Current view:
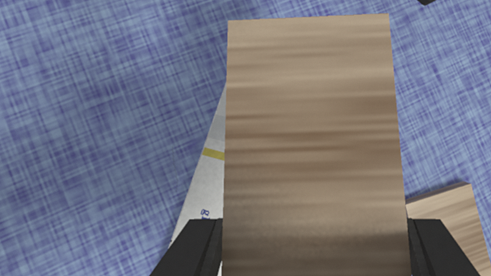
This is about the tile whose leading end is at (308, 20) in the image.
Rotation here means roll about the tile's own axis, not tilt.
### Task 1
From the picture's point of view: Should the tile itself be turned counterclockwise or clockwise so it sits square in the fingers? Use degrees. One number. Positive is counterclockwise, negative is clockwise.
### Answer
-2
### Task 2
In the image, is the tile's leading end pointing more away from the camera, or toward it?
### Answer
Away
